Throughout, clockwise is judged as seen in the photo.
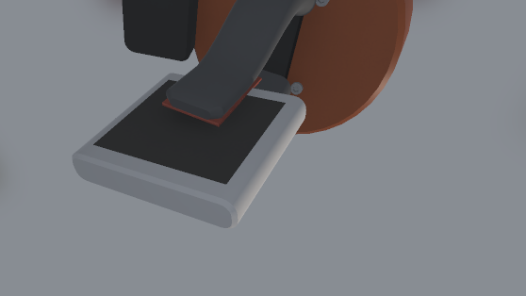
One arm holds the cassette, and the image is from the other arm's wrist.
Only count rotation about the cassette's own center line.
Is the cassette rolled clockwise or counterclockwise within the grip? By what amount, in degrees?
counterclockwise, 9.5 deg
